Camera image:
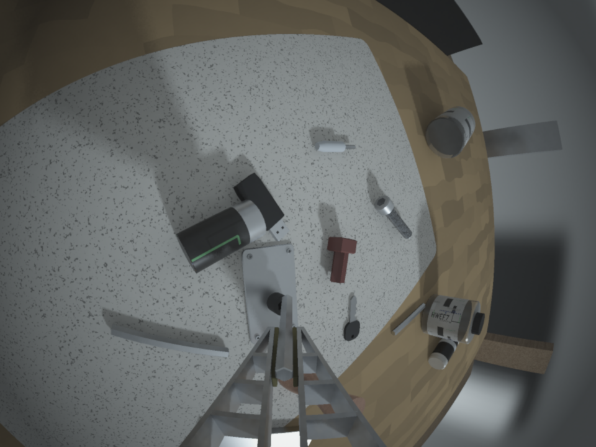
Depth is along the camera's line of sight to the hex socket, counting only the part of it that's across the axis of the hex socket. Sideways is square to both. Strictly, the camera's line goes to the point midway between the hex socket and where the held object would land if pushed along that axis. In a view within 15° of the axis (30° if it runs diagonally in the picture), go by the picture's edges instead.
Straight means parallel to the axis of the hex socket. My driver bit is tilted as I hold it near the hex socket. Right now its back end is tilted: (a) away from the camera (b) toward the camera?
b

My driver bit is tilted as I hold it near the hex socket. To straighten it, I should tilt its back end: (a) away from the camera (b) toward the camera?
a

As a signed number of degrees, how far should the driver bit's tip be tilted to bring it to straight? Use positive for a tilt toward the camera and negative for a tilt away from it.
+26°

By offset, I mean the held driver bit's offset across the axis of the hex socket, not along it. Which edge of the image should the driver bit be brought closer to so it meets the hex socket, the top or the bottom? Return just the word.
bottom

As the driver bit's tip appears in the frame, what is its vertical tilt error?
Tip tilted up

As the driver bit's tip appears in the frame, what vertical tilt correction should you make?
Tip tilted down

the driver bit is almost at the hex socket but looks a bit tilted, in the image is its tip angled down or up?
its tip is angled up.
